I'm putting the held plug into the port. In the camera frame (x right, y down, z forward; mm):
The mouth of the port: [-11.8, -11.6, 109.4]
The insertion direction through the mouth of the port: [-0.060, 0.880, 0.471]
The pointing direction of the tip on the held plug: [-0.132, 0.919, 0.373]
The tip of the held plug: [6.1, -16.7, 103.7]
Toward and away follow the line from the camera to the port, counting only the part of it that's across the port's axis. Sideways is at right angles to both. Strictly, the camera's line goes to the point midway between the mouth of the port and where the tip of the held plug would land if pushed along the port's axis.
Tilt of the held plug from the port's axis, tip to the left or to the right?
Left
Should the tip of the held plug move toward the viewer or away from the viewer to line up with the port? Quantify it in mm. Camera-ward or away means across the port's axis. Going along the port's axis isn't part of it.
Away, 2.7 mm
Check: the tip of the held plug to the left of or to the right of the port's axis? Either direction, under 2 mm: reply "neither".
Right
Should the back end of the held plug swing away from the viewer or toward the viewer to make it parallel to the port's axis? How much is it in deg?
Toward, 6°
